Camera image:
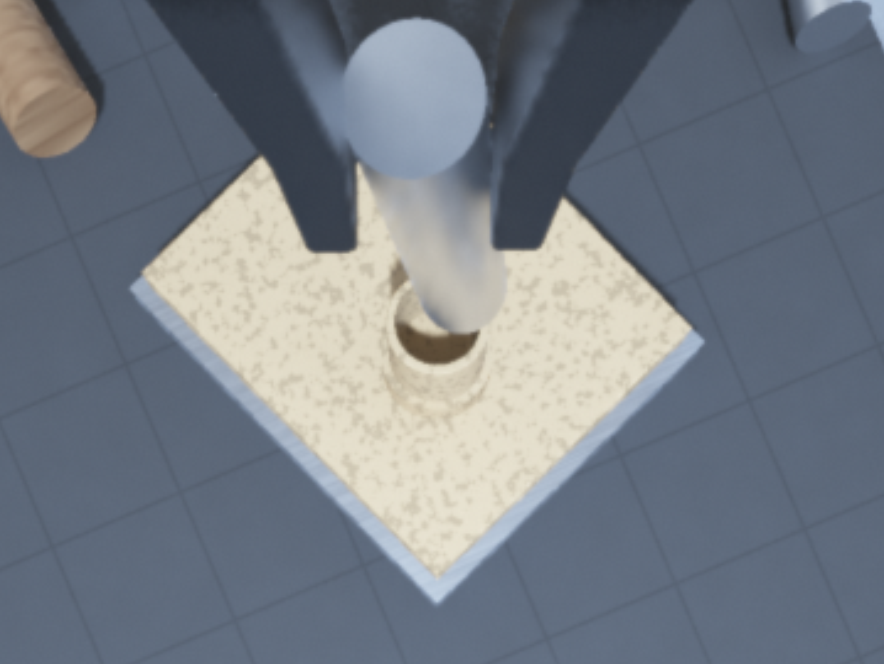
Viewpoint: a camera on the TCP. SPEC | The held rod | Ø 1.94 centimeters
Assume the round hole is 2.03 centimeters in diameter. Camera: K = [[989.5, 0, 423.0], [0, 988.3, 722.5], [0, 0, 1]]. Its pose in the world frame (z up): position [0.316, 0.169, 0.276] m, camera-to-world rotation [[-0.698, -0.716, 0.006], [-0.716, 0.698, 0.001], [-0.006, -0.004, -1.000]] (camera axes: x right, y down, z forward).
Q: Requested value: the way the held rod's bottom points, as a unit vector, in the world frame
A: [0.04, -0.19, -0.98]
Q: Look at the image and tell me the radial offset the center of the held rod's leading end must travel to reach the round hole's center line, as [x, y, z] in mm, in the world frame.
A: [2.3, 5.1, 0.0]
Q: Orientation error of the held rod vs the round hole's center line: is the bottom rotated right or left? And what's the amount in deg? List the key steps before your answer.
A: Bottom at (462, 286)
50 mm back along its center line: (440, 203)
If it were straight, that would be at (472, 153)
The difference has a component of 30.2 px left
At about 5.99 px/mm, that's 30.2 / 5.99 = 5.0 mm
Its top leans asin(5.0 / 50) = 6° that way, so its bottom points right
Answer: Right, 6°
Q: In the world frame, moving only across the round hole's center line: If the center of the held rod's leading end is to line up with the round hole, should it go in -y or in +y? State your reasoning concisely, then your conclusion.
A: Move right ≈ -5.2 mm, along [-0.73, -0.68, 0.00]
Move away from the camera ≈ -2.2 mm, along [0.68, -0.73, 0.00]
y: -5.2 × -0.68 + -2.2 × -0.73 = 5.1 mm
Answer: +y
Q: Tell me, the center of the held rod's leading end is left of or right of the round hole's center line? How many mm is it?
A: Right, 5.2 mm
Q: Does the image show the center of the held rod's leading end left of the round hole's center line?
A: No
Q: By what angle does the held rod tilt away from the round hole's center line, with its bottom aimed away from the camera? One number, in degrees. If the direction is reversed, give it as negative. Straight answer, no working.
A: 9
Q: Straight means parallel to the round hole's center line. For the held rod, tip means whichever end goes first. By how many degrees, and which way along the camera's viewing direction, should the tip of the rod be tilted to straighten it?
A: 9° toward the camera
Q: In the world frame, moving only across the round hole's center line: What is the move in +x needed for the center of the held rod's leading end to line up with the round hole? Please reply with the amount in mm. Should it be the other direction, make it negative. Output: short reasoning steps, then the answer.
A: Move right ≈ -5.2 mm, along [-0.73, -0.68, 0.00]
Move away from the camera ≈ -2.2 mm, along [0.68, -0.73, 0.00]
x: -5.2 × -0.73 + -2.2 × 0.68 = 2.3 mm
Answer: 2.3
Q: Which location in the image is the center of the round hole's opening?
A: (437, 321)
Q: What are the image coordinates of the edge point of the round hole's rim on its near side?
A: (435, 365)
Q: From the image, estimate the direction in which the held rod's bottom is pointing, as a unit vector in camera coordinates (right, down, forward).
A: [0.11, -0.15, 0.98]
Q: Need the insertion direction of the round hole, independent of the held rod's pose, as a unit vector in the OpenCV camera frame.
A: [0.01, 0.00, 1.00]
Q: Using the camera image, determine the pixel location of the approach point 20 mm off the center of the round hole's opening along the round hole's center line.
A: (438, 283)
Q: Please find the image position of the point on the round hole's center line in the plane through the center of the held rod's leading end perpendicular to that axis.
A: (438, 295)
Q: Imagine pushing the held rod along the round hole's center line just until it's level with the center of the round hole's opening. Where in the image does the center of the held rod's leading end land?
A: (460, 313)
